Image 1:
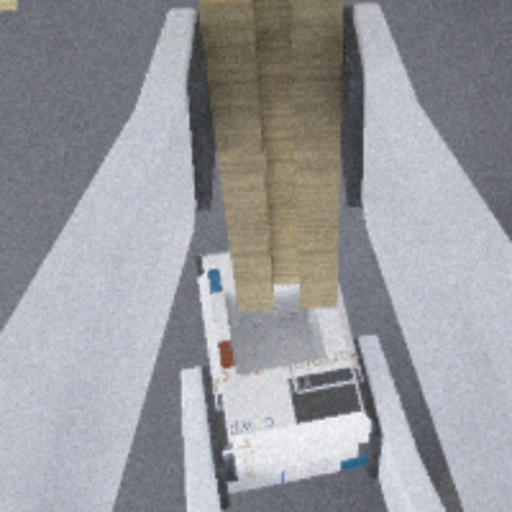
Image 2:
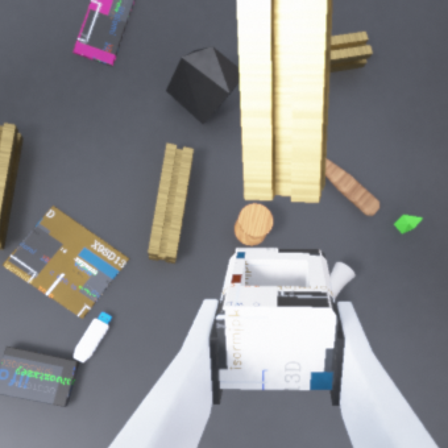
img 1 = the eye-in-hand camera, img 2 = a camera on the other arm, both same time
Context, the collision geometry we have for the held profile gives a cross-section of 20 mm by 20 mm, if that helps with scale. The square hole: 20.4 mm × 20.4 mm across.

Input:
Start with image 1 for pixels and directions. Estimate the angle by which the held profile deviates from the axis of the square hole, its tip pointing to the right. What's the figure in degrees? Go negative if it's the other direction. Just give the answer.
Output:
+1
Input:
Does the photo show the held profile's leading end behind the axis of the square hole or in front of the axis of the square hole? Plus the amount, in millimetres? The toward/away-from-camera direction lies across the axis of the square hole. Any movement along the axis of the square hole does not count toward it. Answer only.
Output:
Behind, 0.2 mm
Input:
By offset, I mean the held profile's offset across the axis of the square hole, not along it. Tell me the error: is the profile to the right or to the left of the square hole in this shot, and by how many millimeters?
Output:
To the right, 3.0 millimeters
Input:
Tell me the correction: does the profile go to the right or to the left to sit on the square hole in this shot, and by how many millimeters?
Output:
To the left, 3.0 millimeters
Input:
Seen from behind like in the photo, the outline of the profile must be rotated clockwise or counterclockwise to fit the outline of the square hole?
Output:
counterclockwise
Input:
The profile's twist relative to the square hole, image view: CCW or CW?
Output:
CW
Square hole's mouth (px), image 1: (274, 324)
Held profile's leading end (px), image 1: (286, 265)
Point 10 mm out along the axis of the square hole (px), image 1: (273, 302)
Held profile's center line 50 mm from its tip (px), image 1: (278, 113)
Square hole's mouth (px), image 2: (275, 272)
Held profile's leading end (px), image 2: (287, 191)
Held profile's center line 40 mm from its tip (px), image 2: (287, 28)
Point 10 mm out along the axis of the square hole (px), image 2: (276, 241)
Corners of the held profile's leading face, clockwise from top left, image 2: (259, 181), (325, 184), (318, 202), (244, 199)
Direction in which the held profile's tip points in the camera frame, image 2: [0.00, 0.88, 0.48]
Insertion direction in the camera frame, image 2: [-0.02, 0.88, 0.48]
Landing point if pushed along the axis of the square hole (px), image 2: (285, 272)
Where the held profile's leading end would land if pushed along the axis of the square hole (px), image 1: (287, 323)
